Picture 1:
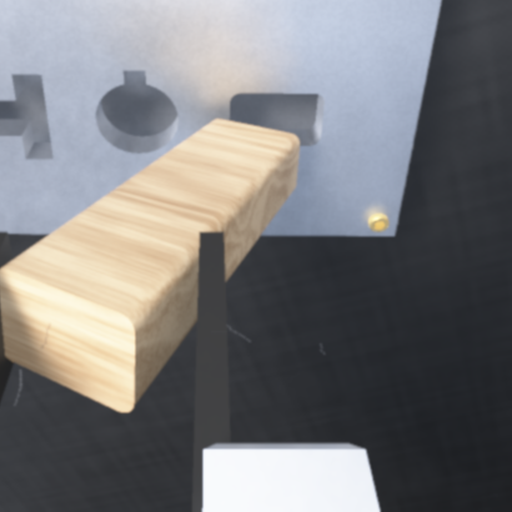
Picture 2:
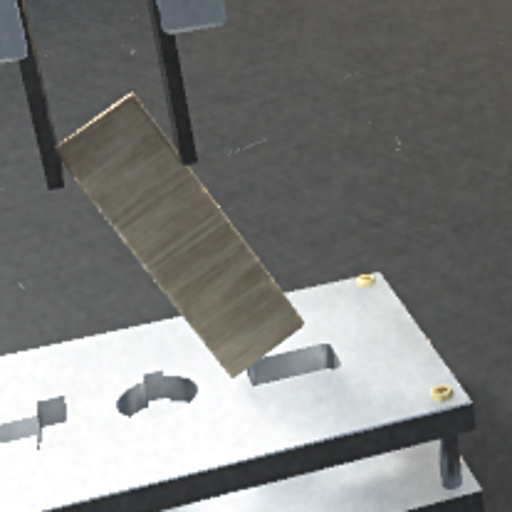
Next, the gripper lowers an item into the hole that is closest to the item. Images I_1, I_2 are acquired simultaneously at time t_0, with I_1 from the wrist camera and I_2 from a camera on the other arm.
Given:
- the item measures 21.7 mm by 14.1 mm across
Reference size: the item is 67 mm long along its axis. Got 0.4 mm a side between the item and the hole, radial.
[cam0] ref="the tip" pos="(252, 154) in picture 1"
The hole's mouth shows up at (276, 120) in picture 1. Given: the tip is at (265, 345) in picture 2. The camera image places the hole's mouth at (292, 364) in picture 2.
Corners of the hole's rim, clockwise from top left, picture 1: (230, 92), (325, 93), (319, 146), (228, 145)
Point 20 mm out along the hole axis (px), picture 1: (285, 171)
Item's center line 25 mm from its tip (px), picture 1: (205, 200)
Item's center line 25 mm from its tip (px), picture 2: (203, 264)
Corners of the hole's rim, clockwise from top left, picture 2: (243, 361), (329, 341), (343, 367), (252, 389)
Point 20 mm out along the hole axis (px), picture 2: (280, 291)
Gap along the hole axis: 8.8 mm
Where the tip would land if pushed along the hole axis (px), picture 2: (271, 377)
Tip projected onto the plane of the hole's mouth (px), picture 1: (250, 133)
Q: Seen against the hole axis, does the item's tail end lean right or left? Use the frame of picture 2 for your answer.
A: Left
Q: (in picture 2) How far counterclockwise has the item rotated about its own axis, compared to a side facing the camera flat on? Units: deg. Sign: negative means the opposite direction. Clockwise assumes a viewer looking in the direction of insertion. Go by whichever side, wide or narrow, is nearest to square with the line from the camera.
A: -4
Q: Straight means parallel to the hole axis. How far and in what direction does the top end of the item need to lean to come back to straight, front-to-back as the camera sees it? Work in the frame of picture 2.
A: 10° toward the camera
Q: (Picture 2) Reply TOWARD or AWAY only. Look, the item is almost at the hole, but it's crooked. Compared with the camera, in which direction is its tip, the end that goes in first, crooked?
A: TOWARD
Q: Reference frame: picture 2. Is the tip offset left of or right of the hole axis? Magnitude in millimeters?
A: 5.6 mm left
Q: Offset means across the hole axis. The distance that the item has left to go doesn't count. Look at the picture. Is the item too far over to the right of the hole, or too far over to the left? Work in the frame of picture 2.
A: left
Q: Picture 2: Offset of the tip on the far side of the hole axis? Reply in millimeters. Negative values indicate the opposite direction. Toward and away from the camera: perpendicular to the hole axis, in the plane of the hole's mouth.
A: -4.5
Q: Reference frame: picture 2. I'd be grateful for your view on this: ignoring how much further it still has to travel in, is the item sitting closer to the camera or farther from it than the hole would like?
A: closer
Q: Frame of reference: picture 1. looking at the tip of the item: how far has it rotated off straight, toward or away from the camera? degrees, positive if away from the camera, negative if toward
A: +17°
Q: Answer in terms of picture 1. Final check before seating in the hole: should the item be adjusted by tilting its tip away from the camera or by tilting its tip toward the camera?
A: It should be adjusted by tilting its tip 17° toward the camera.
